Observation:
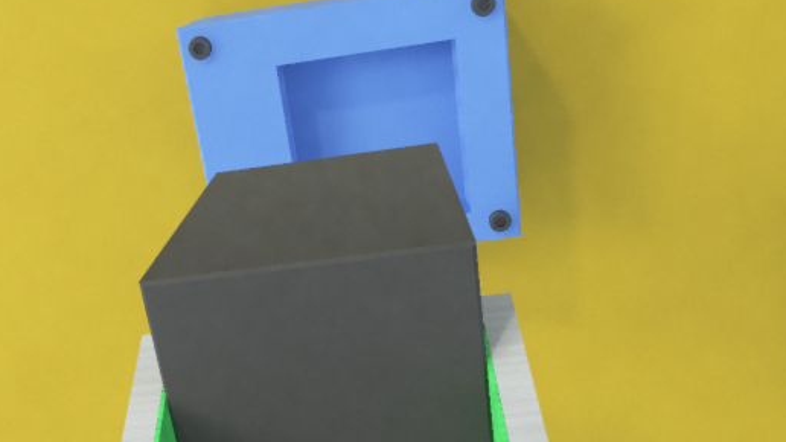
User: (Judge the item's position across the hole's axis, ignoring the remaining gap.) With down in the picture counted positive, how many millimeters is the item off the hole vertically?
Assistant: 10.6 mm
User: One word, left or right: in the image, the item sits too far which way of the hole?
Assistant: left
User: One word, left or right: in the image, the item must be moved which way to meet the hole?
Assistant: right
